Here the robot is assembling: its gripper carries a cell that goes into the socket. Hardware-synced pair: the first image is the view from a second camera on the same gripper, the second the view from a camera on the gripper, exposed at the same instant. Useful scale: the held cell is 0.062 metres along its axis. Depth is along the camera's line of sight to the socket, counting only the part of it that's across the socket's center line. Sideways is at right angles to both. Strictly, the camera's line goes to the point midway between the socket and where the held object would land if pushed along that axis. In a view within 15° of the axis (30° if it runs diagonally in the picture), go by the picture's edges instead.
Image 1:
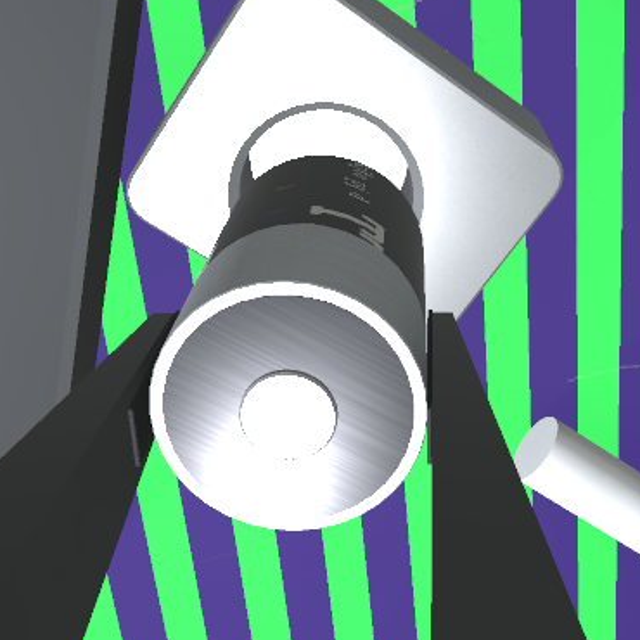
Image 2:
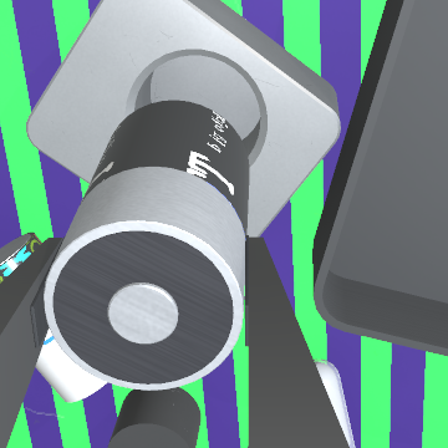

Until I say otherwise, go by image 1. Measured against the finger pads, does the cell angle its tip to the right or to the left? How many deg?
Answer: left, 1°

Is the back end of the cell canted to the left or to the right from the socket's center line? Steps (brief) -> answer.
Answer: Tip at [324, 251]
50 mm back along its center line: [297, 374]
If it were straight, that would be at [315, 393]
The difference has a component of 19.3 px to the left
At about 7.89 px/mm, that's 19.3 / 7.89 = 2.4 mm
Its back end leans asin(2.4 / 50) = 3° that way, so its tip points to the right
=> left

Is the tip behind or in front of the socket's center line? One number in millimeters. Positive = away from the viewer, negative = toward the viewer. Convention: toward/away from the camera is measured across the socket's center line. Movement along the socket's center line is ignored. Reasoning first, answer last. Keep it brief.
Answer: Image 1: tip at [324, 251], socket at [326, 199]
Image 2: tip at [177, 169], socket at [196, 121]
Let g be the gap along the axis, d the offset away from image 1's camera, and s the offset to the right in image 1
s ≈ 0.3 mm
In image 1 it looks 8.7 mm out along the axis: 0.32 g + 0.95 d = 8.7
In image 2 it looks 11.7 mm out along the axis: 0.3 g - 0.91 d + 0.29 s = 11.7
Solving: g = 32.9 mm, d = -1.9 mm
=> -1.9

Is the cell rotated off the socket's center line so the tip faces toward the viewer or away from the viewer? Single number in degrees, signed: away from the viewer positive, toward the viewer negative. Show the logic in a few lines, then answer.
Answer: Tip at [324, 251]
50 mm back along its center line: [297, 374]
If it were straight, that would be at [315, 393]
The difference has a component of 17.0 px toward the viewer
At about 6.94 px/mm, that's 17.0 / 6.94 = 2.4 mm
Its back end leans asin(2.4 / 50) = 3° that way, so its tip points away from the viewer
=> +3
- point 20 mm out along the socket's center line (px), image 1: [324, 235]
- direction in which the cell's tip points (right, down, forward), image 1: [-0.03, -0.40, 0.92]
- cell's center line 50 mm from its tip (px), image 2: [151, 278]
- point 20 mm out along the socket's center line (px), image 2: [186, 144]
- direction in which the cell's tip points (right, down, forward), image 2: [0.00, -0.49, 0.87]
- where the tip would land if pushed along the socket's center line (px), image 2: [194, 128]
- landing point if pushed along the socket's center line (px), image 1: [328, 189]

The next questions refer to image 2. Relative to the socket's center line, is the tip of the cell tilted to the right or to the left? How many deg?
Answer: left, 4°

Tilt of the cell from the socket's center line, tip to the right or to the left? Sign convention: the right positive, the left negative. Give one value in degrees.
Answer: -4
